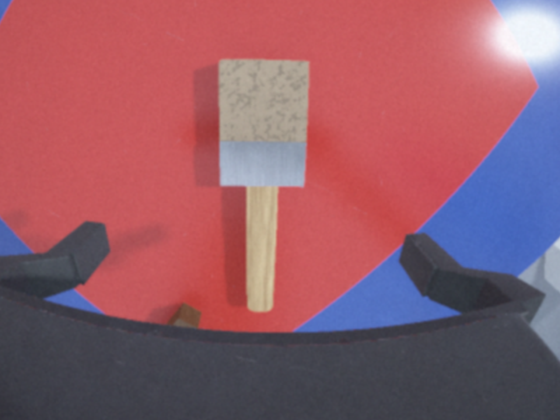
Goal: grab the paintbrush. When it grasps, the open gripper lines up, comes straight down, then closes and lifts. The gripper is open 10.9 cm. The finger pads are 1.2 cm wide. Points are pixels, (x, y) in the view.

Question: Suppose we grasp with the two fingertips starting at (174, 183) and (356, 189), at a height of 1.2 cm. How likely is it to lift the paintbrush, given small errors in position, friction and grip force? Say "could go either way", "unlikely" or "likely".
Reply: could go either way
